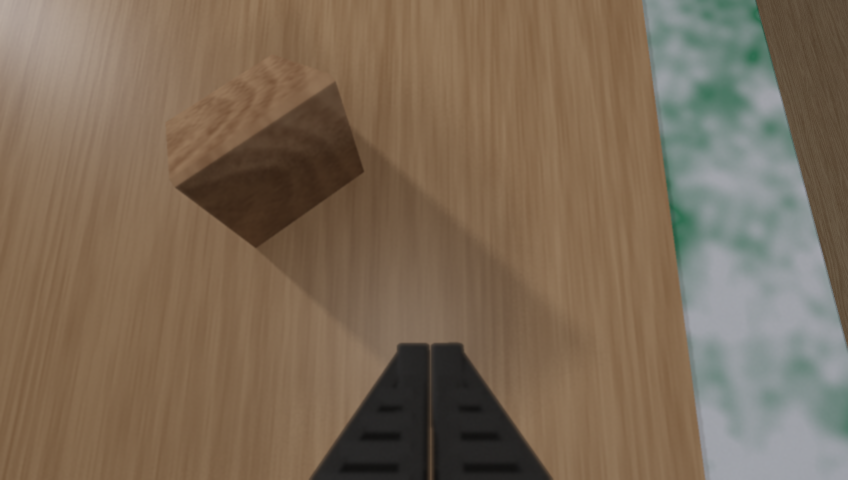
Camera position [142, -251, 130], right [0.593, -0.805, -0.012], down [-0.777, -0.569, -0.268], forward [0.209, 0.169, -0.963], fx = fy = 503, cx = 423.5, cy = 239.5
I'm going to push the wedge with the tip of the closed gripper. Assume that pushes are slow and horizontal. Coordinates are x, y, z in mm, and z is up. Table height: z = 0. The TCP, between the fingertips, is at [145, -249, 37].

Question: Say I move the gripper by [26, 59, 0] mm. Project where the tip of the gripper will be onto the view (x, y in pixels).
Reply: [275, 86]

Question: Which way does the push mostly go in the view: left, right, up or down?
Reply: up

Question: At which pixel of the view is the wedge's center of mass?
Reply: [261, 141]

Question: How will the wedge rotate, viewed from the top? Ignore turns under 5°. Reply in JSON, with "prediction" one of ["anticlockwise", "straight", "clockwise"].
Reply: {"prediction": "anticlockwise"}

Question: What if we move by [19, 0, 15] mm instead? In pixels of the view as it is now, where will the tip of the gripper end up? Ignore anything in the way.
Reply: [500, 259]
